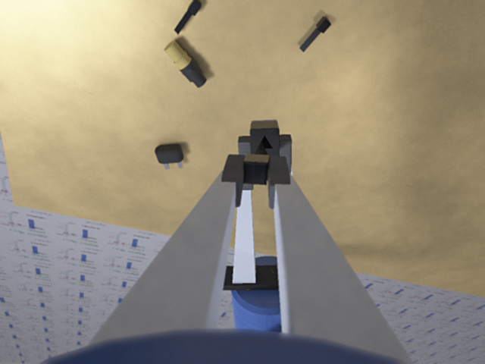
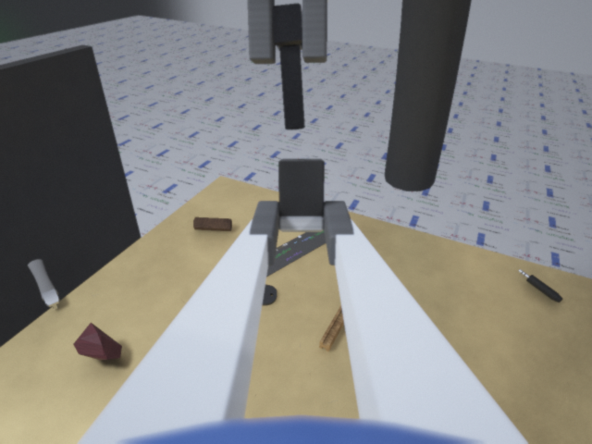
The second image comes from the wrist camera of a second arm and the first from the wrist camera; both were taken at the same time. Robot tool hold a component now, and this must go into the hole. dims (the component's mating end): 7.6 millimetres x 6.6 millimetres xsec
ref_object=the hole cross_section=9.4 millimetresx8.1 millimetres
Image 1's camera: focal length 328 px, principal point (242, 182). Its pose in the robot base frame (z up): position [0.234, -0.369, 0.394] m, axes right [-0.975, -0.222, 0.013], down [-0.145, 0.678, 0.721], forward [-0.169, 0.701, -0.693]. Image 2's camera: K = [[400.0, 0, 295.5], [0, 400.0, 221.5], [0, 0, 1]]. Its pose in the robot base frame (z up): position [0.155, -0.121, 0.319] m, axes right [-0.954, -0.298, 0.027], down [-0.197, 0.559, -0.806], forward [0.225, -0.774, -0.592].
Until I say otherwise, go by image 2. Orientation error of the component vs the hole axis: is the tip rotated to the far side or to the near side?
near side
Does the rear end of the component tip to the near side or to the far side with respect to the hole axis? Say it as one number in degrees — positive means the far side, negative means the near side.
2
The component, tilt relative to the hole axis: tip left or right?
right
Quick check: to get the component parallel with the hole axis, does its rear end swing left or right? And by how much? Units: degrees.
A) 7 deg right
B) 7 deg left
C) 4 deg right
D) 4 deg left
C
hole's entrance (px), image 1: (264, 144)
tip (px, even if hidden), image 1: (261, 149)
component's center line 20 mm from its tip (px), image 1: (258, 159)
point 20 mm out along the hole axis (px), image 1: (265, 154)
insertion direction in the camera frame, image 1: [0.05, -0.36, 0.93]
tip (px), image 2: (295, 129)
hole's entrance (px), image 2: (301, 159)
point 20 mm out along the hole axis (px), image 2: (301, 105)
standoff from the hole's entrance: 0.0112 m
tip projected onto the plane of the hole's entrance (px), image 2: (295, 159)
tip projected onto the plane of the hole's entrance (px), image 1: (261, 144)
